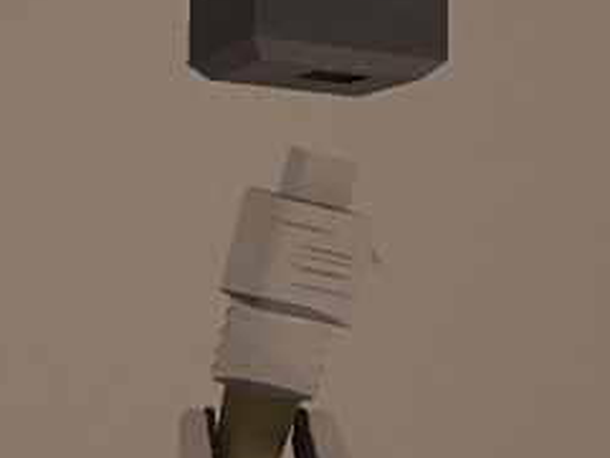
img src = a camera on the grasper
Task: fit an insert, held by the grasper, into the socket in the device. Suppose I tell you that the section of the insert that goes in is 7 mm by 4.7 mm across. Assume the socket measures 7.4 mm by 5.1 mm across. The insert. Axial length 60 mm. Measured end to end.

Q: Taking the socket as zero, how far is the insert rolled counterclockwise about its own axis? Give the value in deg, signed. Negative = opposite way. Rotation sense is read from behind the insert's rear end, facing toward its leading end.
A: -0.4
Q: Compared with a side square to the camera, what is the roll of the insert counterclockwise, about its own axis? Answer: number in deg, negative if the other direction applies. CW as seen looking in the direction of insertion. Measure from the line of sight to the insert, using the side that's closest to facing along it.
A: -29.4
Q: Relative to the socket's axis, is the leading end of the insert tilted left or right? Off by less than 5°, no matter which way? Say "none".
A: Right
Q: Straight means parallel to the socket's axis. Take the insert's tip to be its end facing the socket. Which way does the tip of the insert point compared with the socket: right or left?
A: Right
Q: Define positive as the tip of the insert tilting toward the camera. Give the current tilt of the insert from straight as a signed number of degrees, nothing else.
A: 7.9
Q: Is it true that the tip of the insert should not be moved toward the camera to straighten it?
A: Yes
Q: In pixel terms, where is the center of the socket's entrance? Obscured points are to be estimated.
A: (331, 77)
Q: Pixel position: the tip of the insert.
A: (324, 155)
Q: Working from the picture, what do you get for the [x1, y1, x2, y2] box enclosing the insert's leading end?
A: [289, 146, 359, 163]
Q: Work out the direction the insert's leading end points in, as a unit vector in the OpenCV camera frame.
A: [0.25, -0.97, -0.03]
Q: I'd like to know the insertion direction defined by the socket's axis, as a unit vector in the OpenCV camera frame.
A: [0.05, -0.99, 0.16]
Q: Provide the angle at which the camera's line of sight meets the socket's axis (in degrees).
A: 78.5°
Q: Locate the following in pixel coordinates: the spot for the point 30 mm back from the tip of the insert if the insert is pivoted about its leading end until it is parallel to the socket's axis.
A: (320, 413)
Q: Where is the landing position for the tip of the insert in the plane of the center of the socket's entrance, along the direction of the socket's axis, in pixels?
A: (325, 81)
